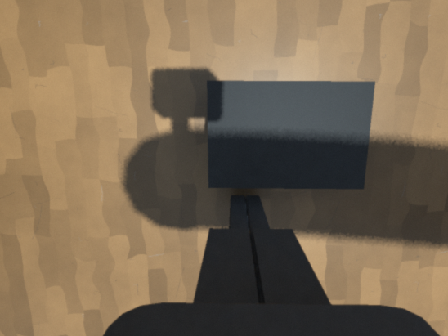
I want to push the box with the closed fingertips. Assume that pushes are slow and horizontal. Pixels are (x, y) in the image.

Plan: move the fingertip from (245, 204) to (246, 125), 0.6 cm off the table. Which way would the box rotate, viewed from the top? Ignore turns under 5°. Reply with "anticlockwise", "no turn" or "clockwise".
clockwise
